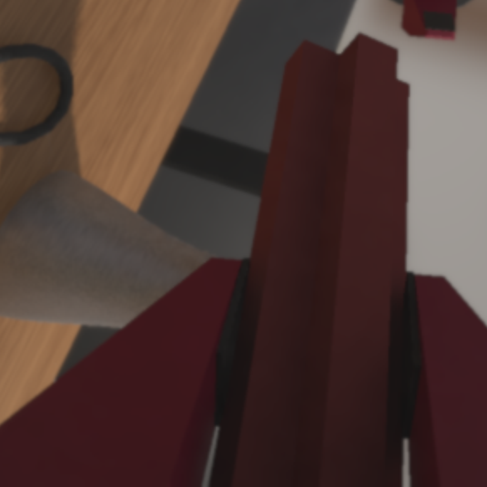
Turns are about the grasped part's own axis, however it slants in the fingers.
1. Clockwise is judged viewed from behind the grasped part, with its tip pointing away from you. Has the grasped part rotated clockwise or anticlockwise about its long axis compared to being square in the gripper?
clockwise

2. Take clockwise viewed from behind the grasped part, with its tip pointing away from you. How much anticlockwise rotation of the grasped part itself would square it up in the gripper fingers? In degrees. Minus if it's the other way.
26

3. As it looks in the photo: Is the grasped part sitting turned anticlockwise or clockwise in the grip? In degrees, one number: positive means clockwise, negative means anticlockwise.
26
